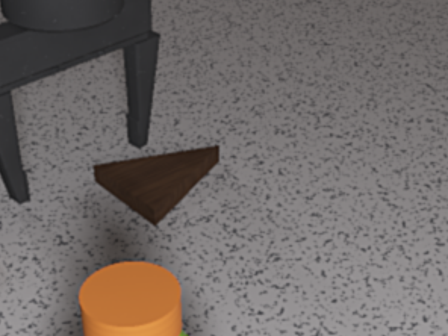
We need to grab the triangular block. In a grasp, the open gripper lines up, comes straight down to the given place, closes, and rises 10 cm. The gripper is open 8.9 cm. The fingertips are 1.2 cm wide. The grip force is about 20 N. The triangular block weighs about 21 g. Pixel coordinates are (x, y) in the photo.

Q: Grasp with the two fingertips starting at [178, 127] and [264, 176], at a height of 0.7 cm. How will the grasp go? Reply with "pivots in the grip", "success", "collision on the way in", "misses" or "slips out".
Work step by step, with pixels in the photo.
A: Way in: clear.
The fingers overlap it by 0.6 cm from their tips.
Width at the pads: 0.3 cm
Once gripped, the pads press on it about 25° from head-on.
Weight: about 21 g
Center of mass: [156, 180], 5.1 cm horizontally from the middle of where it's gripped
The pads can hold that.
Answer: success
